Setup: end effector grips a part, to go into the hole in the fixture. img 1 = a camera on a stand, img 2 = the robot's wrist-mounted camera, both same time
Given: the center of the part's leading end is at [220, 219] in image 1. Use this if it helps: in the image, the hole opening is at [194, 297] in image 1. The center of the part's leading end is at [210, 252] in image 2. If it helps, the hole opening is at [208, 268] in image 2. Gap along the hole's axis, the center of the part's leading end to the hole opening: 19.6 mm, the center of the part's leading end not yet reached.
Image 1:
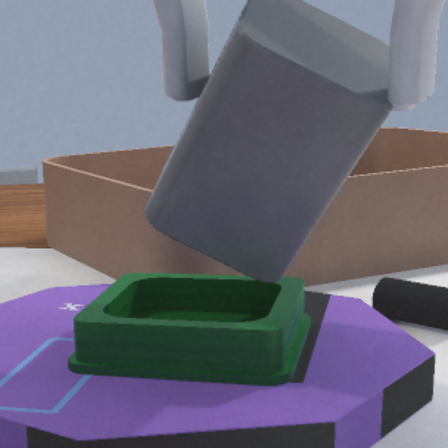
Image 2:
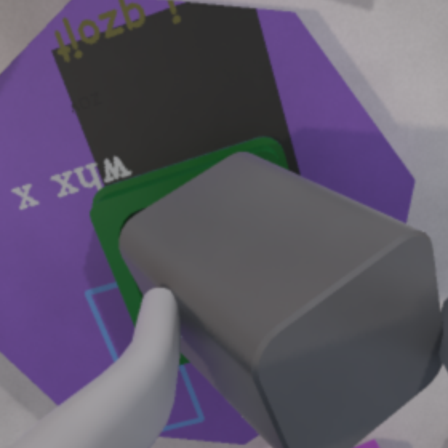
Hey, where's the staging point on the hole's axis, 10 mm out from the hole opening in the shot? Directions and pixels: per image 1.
[194, 261]

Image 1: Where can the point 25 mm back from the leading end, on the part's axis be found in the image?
[263, 145]

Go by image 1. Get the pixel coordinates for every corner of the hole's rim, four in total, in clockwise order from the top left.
[94, 316], [138, 276], [285, 281], [263, 323]

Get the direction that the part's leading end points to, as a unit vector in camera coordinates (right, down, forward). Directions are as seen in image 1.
[-0.35, 0.67, 0.65]

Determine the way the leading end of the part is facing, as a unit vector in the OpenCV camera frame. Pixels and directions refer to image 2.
[-0.52, -0.44, 0.73]

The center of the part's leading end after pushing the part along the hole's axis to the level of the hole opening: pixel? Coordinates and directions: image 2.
[215, 230]

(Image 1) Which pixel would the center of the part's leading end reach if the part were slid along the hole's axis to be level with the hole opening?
[220, 289]

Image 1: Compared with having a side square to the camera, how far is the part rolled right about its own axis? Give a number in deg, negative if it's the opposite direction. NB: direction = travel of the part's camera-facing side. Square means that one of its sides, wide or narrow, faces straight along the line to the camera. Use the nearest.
6

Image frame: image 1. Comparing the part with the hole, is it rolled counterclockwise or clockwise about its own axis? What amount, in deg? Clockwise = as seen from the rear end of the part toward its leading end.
6 degrees counterclockwise

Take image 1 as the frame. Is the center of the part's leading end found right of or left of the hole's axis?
right

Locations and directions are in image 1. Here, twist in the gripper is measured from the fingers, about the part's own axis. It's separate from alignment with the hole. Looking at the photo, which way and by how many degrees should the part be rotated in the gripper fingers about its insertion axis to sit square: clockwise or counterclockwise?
clockwise, 21°

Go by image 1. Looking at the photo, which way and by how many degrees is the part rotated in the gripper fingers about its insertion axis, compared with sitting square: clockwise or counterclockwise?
counterclockwise, 21°

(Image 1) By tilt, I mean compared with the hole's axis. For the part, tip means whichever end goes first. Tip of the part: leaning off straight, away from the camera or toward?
Away

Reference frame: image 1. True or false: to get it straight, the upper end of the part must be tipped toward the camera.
False

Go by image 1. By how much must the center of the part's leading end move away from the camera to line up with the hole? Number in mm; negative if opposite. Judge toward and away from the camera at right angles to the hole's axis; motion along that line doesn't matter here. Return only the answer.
-8.8

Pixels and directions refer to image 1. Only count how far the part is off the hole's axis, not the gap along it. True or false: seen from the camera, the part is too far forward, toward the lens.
False

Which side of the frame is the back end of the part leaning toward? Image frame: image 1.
Right
